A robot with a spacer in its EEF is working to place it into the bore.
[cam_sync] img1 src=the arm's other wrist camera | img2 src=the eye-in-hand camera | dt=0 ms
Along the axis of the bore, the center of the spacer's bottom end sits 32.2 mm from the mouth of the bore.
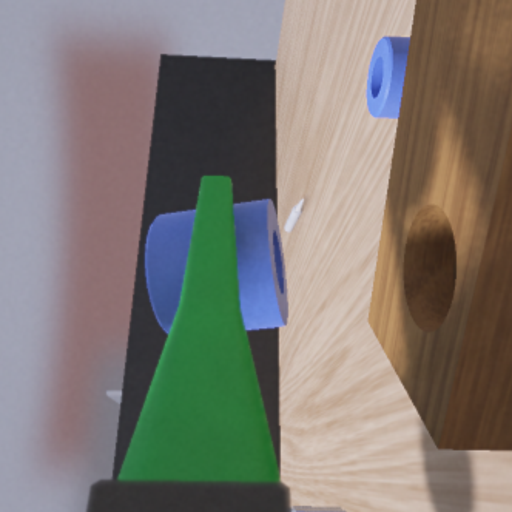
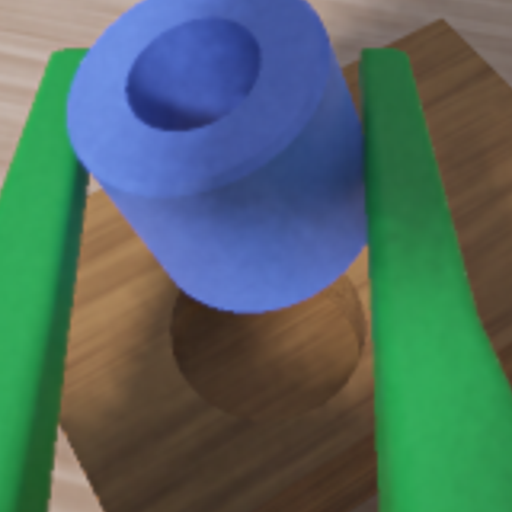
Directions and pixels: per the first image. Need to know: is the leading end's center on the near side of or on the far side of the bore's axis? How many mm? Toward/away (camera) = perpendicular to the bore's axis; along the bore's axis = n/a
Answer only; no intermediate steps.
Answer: Near side, 0.1 mm
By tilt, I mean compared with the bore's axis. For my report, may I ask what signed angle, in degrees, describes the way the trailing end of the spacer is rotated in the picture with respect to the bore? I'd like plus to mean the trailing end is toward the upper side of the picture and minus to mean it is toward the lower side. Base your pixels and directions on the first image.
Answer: -9°
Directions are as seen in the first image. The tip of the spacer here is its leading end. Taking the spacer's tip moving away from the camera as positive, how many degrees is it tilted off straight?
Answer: -13°
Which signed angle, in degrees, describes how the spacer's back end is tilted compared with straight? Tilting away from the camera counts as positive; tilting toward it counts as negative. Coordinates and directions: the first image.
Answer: +13°
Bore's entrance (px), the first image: (426, 267)
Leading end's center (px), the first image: (278, 262)
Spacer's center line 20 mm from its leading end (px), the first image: (188, 273)
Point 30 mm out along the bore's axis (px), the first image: (288, 262)
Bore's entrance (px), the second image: (268, 324)
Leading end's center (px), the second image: (265, 203)
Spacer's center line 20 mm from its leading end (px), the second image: (209, 102)
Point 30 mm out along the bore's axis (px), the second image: (264, 213)
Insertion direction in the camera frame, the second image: [0.00, 0.61, 0.79]
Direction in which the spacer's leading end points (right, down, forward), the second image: [0.26, 0.59, 0.76]
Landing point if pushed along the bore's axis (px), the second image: (269, 324)
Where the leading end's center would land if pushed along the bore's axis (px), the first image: (426, 267)
